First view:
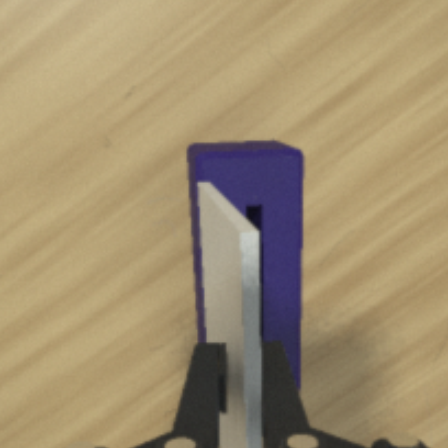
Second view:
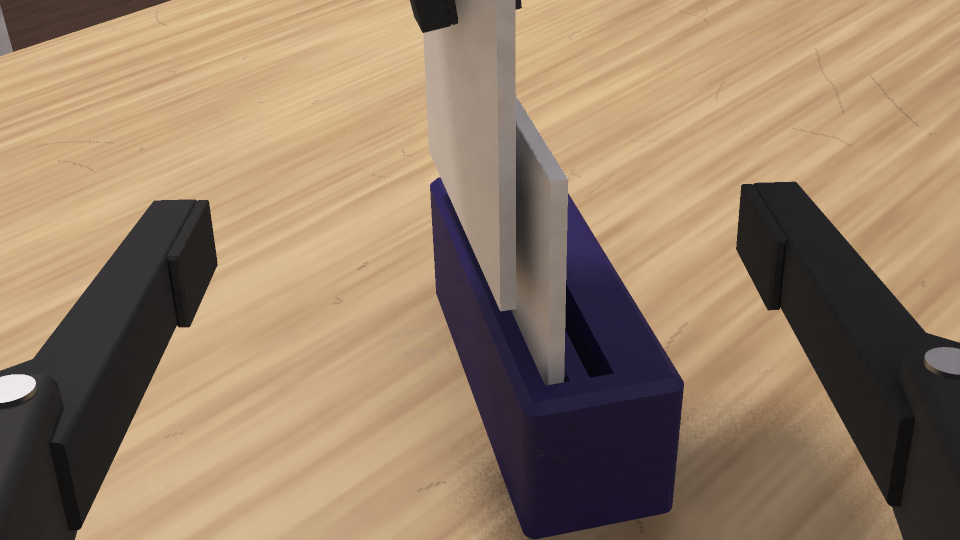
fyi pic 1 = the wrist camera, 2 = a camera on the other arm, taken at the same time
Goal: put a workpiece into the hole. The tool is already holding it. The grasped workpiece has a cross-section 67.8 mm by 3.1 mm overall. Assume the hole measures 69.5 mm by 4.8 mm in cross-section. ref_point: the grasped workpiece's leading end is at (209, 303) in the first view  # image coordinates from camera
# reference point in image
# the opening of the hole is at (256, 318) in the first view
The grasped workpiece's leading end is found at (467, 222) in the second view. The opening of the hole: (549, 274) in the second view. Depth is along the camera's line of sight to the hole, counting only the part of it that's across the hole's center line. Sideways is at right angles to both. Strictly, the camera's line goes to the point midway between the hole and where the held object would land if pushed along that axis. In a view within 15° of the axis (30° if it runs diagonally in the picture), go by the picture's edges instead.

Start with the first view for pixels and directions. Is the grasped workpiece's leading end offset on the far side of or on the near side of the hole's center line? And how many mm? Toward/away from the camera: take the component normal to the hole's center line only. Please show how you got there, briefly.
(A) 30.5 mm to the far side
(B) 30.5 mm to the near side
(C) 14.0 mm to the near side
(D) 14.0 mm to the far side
The first view: leading end at (209, 303), hole at (256, 318)
The second view: leading end at (467, 222), hole at (549, 274)
Let g be the gap along the axis, d the offset away from the first view's camera, and s the offset to the right in the first view
s ≈ -11.0 mm
In the first view it looks -10.0 mm out along the axis: 0.37 g + 0.93 d + 0.07 s = -10.0
In the second view it looks 11.0 mm out along the axis: 0.83 g - 0.45 d + 0.35 s = 11.0
Solving: g = 10.3 mm, d = -14.0 mm
Answer: C
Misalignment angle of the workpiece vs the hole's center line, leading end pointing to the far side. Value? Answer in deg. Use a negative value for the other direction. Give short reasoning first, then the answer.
If it were straight, the workpiece would be seen about 19° from end-on
It's seen about 18° from end-on
Its rear end leans 19 - 18 = 1° to the near side, so its leading end points to the far side
Answer: 1
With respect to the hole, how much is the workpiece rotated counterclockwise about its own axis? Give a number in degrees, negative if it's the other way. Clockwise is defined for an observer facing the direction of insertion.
0
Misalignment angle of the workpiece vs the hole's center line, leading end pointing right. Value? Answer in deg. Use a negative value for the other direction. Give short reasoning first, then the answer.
Leading end at (209, 303)
50 mm back along its center line: (236, 369)
If it were straight, that would be at (234, 373)
The difference has a component of 3.5 px right
At about 4.56 px/mm, that's 3.5 / 4.56 = 0.8 mm
Its rear end leans asin(0.8 / 50) = 1° that way, so its leading end points left
Answer: -1
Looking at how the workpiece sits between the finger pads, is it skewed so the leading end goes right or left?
Left
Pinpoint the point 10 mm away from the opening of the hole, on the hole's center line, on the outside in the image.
(262, 329)
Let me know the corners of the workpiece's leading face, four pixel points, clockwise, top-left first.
(197, 182), (209, 181), (220, 407), (210, 408)
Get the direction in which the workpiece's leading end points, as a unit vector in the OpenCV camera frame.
[-0.16, -0.40, 0.90]
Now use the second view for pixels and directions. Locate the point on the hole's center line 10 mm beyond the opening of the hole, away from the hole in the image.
(549, 235)
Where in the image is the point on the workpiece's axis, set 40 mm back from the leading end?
(462, 43)
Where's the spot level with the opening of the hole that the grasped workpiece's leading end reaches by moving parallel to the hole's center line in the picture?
(469, 262)
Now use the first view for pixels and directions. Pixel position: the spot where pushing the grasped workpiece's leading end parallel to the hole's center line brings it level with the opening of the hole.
(206, 293)
